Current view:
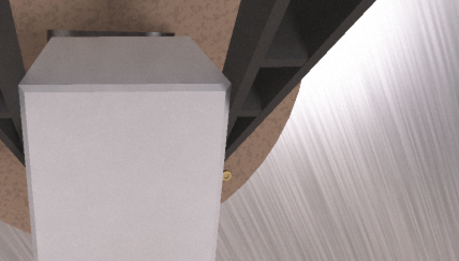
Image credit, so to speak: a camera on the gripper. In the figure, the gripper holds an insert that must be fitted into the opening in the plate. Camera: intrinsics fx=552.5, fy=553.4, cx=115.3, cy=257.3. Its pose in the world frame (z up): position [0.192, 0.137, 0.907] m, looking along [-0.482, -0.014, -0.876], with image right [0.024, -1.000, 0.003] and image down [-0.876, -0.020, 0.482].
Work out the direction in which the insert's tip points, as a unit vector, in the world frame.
[0.00, 0.00, -1.00]

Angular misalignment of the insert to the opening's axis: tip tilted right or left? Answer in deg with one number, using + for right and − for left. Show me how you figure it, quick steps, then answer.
Tip at (120, 105)
50 mm back along its center line: (123, 155)
If it were straight, that would be at (122, 154)
The difference has a component of 0.6 px right
At about 4.13 px/mm, that's 0.6 / 4.13 = 0.1 mm
Its rear end leans asin(0.1 / 50) = 0° that way
=> 0

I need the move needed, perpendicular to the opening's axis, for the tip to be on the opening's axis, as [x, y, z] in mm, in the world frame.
[-0.3, 3.5, 0.0]

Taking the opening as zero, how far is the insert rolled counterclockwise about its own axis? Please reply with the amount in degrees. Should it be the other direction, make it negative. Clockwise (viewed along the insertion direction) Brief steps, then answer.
Across its tip, its midline runs from (59, 105) to (181, 104)
Matched to the opening, that would run from (59, 103) to (181, 106)
So it's rolled about 2° counterclockwise
=> 2

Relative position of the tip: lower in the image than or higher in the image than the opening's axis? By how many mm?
higher, 0.2 mm
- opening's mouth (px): (109, 96)
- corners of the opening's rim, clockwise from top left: (46, 29), (175, 32), (166, 157), (50, 154)
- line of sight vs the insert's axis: 14°
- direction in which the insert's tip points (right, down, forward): [-0.01, -0.49, 0.87]

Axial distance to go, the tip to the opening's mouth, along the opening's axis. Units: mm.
Unclear from nearly end-on: about 0 to 16 mm. A look from the side would help.
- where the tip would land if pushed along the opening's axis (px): (120, 96)
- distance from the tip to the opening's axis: 3.5 mm
